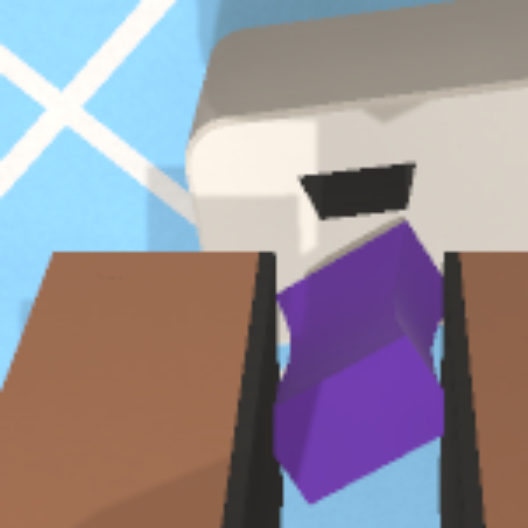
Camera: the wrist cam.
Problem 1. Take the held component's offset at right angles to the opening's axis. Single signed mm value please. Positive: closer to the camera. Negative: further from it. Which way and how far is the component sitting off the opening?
-2.7
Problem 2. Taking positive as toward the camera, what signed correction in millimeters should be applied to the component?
+2.7 mm
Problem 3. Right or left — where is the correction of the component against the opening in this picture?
Left
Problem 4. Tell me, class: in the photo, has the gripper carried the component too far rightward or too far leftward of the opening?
It has carried it too far rightward.
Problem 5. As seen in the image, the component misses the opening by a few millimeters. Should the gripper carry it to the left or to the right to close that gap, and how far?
To the left, 0.7 mm
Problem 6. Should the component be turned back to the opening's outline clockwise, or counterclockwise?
clockwise
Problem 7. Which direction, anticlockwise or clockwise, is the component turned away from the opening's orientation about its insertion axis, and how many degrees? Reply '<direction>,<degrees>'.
anticlockwise,24
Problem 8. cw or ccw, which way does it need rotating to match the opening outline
cw
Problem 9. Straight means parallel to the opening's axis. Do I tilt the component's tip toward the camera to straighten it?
Yes.
